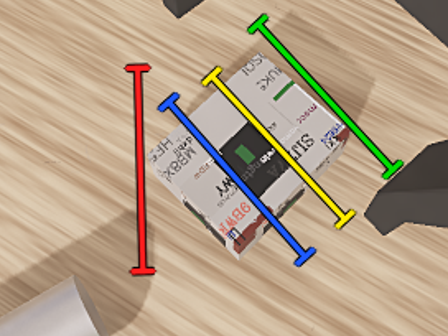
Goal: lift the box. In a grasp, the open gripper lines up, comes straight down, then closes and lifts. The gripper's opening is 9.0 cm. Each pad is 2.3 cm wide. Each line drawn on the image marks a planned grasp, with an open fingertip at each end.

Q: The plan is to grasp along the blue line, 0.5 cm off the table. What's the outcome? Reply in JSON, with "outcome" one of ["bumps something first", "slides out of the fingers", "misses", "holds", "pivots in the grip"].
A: {"outcome": "holds"}
